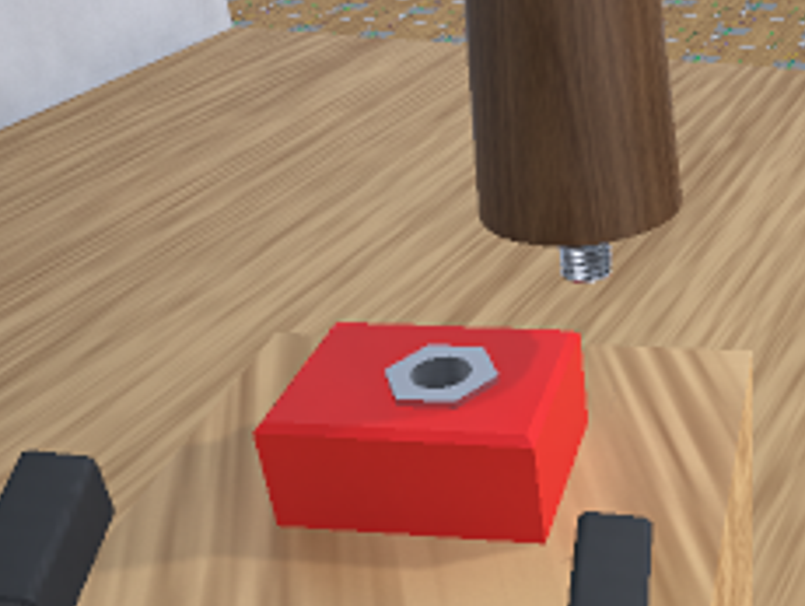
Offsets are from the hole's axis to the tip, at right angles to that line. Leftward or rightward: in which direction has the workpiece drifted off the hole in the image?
Rightward
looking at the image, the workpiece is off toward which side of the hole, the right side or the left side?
the right side
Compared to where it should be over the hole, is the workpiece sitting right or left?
right
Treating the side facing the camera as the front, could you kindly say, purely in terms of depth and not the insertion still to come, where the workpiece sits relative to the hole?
Behind it
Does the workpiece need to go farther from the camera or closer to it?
Closer to the camera, by 7.5 mm.
